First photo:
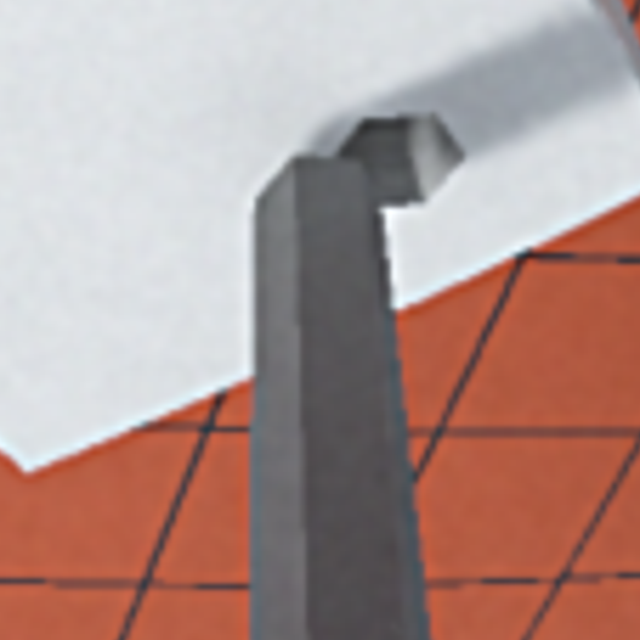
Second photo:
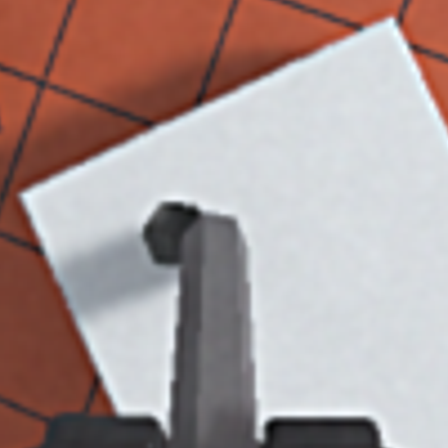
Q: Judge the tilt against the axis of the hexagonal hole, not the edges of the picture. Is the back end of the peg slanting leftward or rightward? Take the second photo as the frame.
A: It slants rightward.

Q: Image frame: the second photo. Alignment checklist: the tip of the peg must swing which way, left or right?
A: right

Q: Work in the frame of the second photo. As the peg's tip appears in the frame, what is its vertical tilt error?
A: Tip tilted up

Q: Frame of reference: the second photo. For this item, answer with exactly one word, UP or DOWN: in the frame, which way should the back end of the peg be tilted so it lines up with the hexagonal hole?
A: UP

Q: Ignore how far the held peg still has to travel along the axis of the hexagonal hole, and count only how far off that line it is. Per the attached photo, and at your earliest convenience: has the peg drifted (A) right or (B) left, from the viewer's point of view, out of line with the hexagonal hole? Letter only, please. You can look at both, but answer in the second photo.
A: A

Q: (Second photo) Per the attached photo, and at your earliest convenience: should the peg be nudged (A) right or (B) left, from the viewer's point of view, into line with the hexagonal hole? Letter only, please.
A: B

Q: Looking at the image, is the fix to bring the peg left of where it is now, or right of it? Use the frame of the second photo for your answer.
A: The fix is to bring it left.

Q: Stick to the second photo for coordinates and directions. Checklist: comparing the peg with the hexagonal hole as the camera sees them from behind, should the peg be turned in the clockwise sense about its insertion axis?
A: No

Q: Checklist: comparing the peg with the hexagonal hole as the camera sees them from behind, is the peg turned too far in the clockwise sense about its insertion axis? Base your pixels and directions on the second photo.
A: Yes

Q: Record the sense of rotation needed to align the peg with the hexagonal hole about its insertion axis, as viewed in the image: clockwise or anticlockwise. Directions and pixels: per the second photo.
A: anticlockwise
